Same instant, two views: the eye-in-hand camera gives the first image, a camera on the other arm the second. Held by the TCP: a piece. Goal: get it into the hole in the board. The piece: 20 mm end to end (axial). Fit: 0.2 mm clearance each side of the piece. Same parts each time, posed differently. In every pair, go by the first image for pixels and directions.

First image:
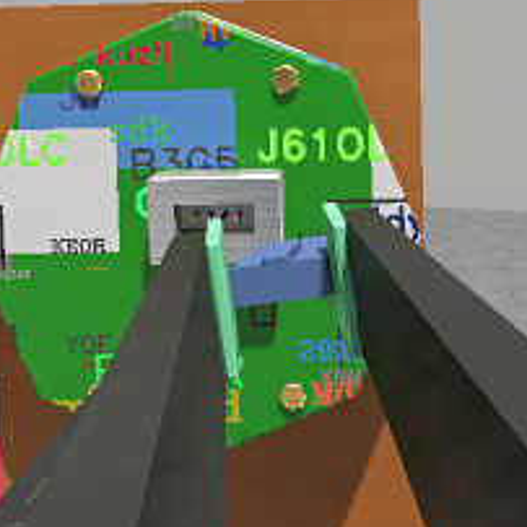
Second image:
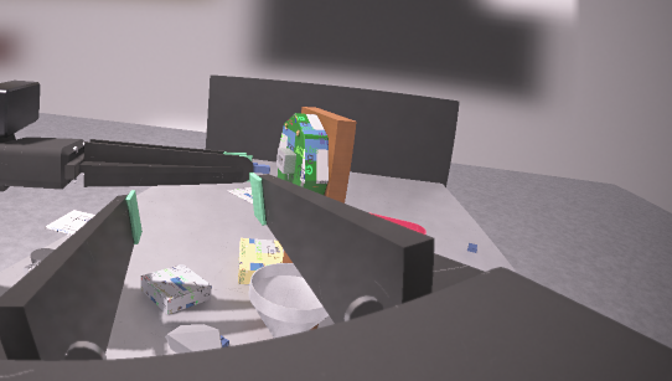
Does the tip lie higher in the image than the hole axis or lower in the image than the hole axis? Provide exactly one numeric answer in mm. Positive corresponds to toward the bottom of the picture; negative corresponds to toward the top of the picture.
3
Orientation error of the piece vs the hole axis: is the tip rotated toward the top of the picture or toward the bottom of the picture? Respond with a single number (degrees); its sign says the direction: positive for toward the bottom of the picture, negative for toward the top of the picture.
0
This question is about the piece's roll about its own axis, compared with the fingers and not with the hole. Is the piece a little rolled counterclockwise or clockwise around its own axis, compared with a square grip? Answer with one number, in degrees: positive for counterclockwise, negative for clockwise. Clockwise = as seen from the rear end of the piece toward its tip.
1
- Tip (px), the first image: (303, 253)

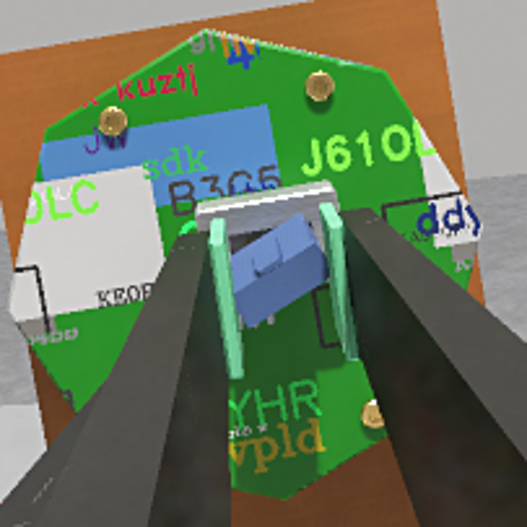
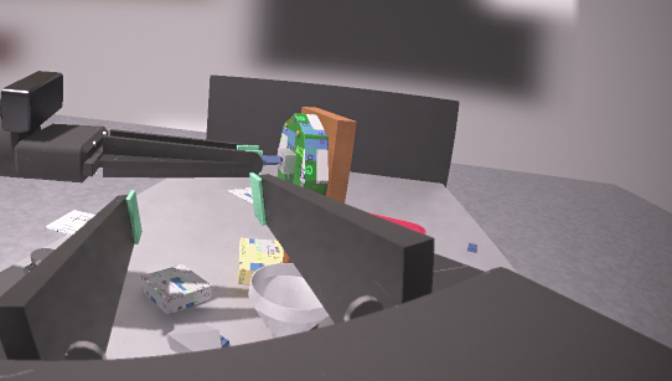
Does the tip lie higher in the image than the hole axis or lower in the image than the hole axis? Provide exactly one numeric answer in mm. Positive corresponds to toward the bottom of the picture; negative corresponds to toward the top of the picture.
0
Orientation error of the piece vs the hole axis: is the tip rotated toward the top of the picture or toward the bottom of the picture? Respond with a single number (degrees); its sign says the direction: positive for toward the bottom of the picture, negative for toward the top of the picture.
-5
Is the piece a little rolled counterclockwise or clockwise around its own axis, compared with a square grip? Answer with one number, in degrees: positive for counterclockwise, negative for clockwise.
25
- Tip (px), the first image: (273, 246)
